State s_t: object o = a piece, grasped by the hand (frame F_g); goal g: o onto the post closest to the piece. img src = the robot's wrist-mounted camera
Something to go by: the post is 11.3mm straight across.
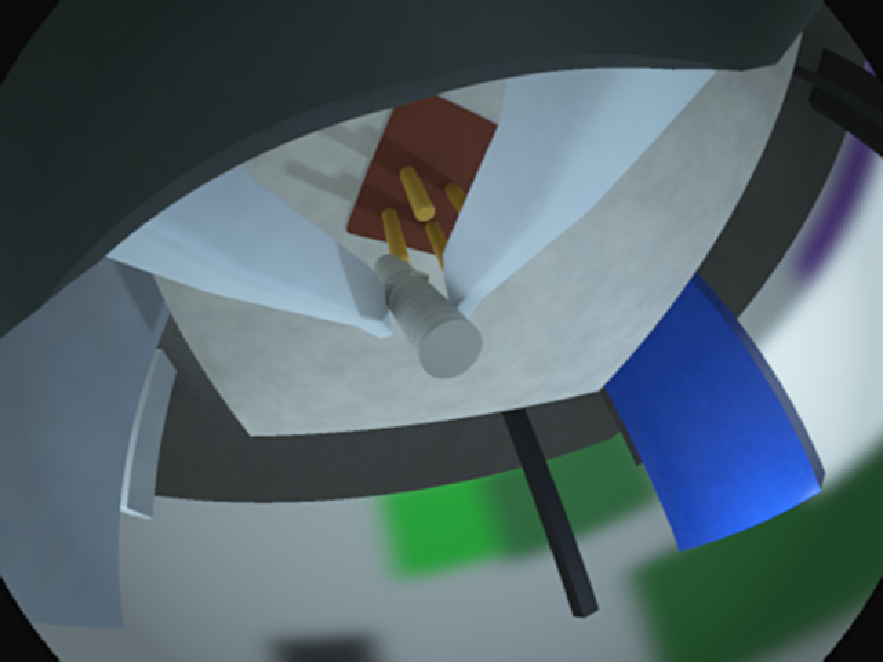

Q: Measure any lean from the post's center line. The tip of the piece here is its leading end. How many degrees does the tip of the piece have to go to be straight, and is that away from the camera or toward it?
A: 19°, toward the camera

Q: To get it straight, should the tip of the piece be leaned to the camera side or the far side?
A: Lean it 19° to the camera side.

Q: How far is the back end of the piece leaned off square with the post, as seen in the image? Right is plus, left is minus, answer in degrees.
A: 10°

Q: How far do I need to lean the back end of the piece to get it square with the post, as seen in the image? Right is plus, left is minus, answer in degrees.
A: -10°

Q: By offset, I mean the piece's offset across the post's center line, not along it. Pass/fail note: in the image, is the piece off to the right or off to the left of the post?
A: Off to the left

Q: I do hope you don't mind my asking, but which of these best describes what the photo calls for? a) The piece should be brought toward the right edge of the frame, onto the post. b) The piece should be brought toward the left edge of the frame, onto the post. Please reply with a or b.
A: a

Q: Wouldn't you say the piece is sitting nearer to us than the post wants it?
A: Yes
